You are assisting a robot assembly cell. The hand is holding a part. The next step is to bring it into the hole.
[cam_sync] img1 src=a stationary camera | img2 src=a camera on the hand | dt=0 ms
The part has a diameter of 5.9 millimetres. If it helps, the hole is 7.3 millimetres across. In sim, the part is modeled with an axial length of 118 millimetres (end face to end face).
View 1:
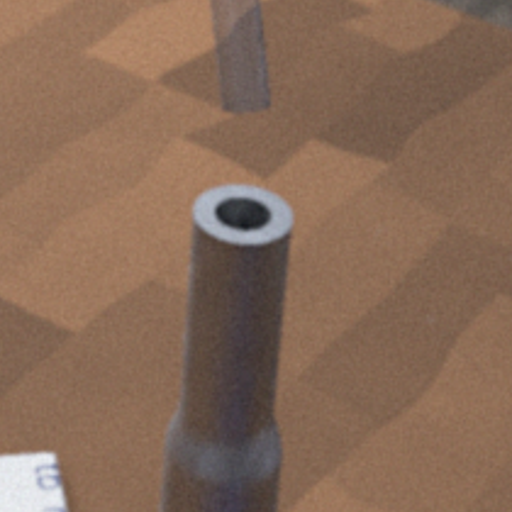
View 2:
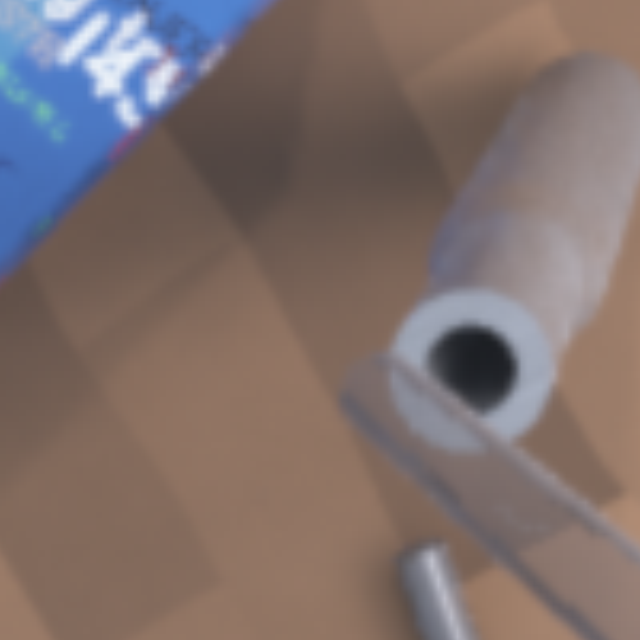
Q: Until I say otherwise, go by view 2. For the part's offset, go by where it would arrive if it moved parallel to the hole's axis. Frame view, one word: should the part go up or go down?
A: down

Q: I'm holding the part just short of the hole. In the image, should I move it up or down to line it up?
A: down

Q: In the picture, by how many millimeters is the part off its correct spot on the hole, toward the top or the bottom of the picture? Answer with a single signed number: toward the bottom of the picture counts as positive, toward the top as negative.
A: -3.1 mm

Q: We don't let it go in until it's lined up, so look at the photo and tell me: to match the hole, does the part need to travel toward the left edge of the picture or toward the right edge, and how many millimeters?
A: Toward the right edge, 4.2 mm

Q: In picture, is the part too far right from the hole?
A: No

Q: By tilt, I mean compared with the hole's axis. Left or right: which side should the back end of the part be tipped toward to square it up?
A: Left

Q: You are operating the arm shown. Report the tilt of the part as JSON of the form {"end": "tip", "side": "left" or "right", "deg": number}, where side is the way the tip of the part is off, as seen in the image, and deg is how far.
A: {"end": "tip", "side": "left", "deg": 22}
